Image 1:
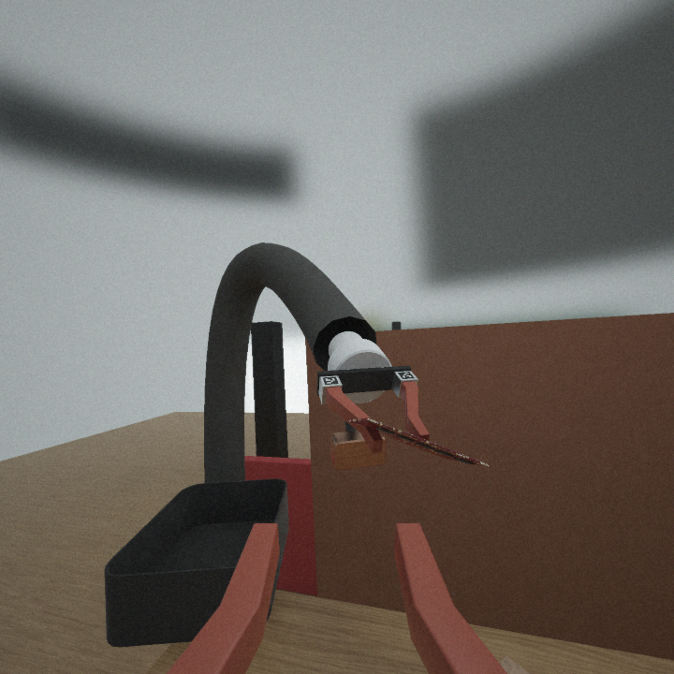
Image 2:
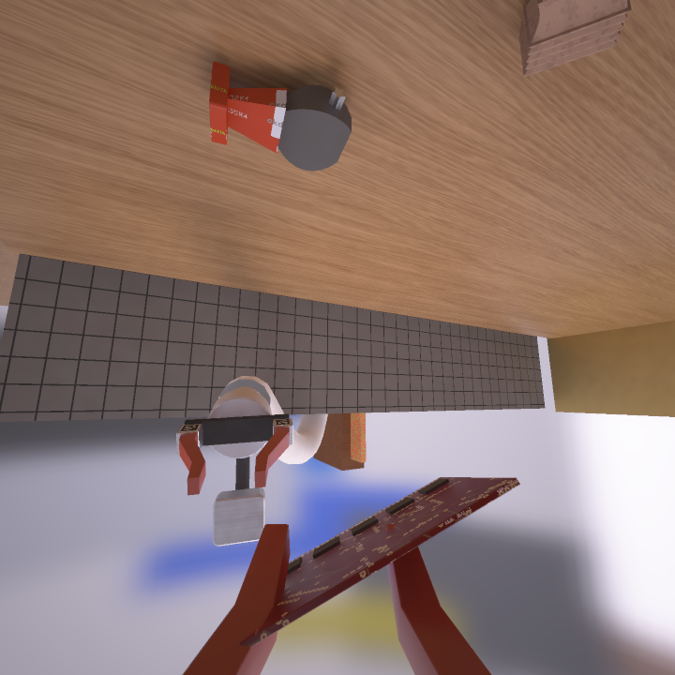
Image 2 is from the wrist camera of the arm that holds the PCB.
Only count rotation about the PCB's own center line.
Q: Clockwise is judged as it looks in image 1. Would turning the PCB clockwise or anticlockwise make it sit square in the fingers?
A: Anticlockwise
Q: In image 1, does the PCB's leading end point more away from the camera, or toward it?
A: Toward
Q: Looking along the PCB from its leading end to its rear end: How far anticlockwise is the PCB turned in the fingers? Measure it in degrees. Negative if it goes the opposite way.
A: -25
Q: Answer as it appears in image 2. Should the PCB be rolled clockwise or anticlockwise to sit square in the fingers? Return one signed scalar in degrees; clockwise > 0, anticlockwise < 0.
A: 25
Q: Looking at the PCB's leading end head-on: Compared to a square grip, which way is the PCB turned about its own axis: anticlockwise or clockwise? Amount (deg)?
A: Clockwise, 25 degrees
